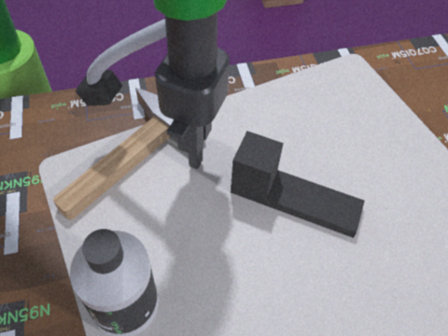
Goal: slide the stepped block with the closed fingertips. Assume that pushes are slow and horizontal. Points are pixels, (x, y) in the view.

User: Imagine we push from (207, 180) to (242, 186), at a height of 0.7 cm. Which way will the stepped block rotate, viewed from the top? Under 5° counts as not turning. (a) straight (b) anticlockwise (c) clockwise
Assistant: a
